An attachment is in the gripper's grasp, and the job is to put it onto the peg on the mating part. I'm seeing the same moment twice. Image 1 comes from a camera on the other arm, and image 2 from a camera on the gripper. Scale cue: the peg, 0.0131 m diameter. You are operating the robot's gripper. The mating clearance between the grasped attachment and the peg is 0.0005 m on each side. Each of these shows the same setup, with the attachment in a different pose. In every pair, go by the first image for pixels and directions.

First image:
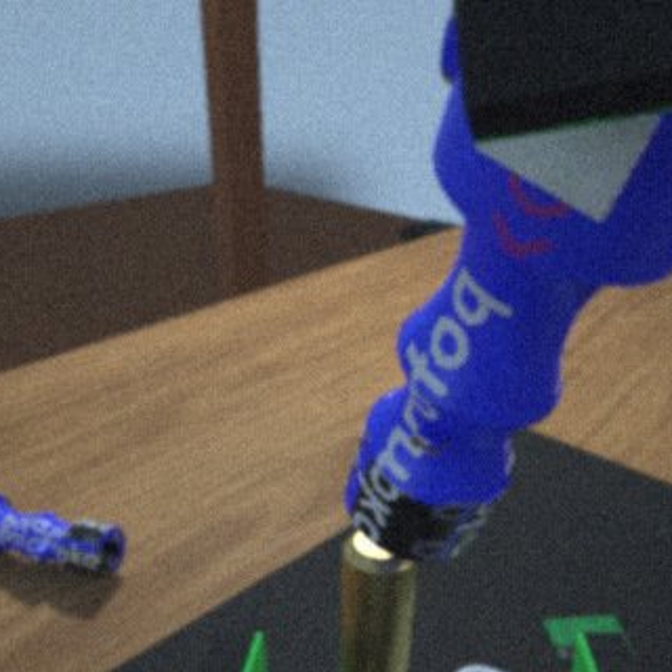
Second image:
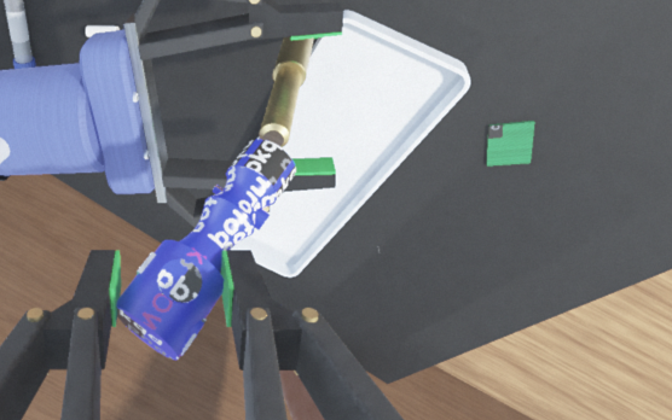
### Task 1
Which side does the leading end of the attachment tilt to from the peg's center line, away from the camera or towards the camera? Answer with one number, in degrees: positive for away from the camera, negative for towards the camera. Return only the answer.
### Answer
+22
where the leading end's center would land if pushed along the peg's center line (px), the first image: (409,544)
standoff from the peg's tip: 8.6 mm

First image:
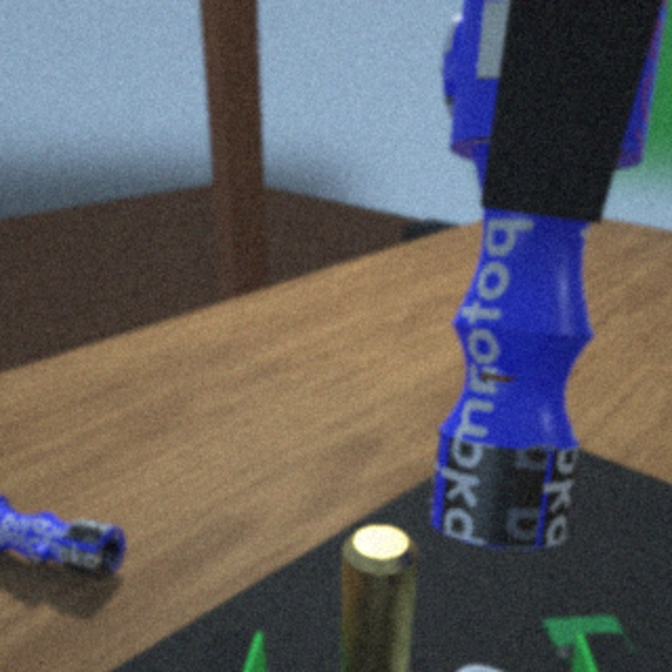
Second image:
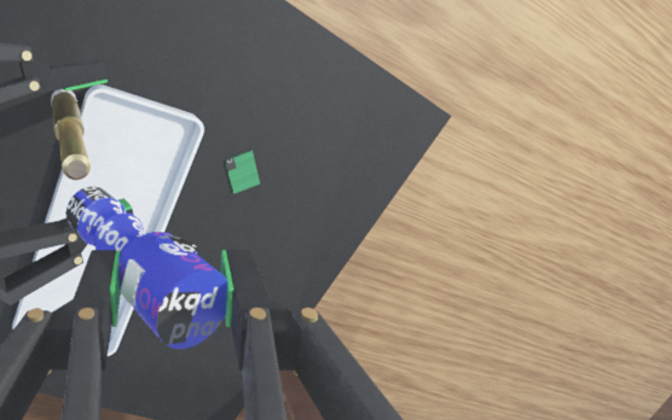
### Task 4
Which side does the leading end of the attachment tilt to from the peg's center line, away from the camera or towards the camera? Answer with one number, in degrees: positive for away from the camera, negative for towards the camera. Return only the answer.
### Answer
-17
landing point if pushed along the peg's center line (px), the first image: (494,543)
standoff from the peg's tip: 3.6 mm
